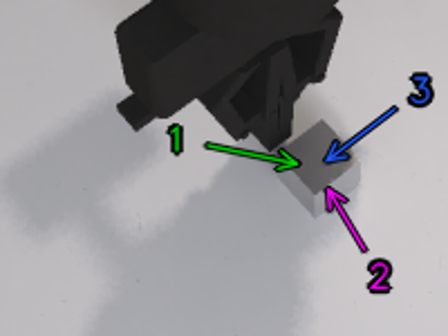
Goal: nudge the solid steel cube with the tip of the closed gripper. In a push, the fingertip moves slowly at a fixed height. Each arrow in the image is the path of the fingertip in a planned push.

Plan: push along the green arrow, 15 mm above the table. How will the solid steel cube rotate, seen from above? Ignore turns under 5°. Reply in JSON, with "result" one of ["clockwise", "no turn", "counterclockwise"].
{"result": "counterclockwise"}
